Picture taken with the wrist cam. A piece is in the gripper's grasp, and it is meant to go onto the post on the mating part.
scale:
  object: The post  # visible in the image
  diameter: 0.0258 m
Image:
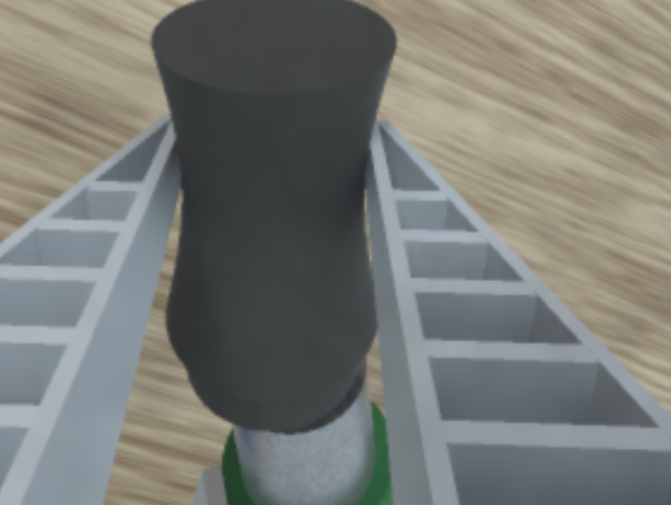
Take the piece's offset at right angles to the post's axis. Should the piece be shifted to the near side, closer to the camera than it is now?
No

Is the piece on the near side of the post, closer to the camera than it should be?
Yes

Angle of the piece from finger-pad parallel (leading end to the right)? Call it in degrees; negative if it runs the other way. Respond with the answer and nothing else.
0

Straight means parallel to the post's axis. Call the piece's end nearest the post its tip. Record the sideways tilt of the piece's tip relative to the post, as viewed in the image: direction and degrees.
Left, 7°

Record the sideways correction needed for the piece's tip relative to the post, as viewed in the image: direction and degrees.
Right, 7°
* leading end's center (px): (272, 349)
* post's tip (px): (295, 364)
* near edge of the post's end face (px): (306, 432)
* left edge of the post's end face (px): (225, 379)
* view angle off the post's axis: 41°
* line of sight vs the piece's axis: 42°
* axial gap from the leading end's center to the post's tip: 5.8 mm
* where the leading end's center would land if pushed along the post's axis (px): (276, 373)
